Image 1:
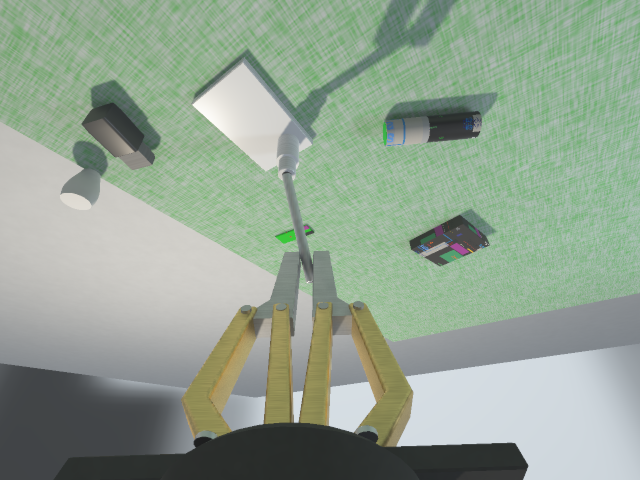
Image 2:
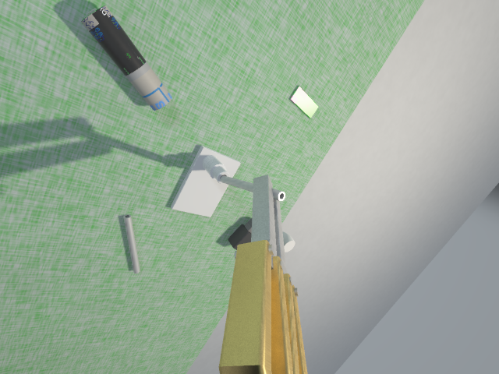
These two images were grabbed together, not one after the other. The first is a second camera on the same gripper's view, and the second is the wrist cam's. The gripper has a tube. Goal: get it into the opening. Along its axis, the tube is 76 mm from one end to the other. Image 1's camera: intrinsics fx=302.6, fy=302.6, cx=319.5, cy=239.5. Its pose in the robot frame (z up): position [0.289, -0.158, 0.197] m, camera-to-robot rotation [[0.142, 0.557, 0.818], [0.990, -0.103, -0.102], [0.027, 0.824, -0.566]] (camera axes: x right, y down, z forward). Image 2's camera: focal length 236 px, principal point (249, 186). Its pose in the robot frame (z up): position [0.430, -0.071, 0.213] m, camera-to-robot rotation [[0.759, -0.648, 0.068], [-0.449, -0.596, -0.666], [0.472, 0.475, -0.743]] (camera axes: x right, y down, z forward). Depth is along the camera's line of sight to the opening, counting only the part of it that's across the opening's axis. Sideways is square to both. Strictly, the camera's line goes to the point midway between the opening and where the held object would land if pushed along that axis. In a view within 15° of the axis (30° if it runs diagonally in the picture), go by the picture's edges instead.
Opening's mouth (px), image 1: (286, 175)
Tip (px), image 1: (286, 175)
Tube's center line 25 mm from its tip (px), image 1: (294, 207)
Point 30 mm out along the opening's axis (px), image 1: (285, 208)
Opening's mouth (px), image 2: (223, 178)
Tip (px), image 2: (223, 179)
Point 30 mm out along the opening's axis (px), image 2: (238, 194)
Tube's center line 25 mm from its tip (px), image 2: (238, 183)
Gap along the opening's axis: 0.0012 m
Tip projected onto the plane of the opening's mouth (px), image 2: (223, 178)
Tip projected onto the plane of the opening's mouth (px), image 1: (286, 174)
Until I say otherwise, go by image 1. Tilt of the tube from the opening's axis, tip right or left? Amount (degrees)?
14° left
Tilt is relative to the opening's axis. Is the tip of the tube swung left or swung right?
It's swung left.
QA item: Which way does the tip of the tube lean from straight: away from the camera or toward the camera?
The tip leans 13° toward the camera.
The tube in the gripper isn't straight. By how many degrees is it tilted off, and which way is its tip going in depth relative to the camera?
13°, tip toward the camera
